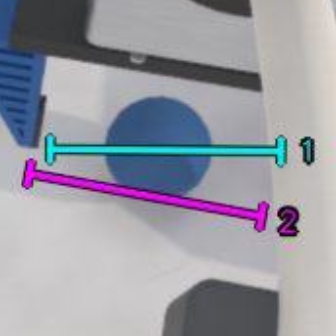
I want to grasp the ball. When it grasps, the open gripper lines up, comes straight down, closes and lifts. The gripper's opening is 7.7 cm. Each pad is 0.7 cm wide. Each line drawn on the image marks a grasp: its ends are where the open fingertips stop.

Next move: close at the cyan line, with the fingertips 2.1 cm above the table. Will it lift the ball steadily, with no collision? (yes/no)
yes
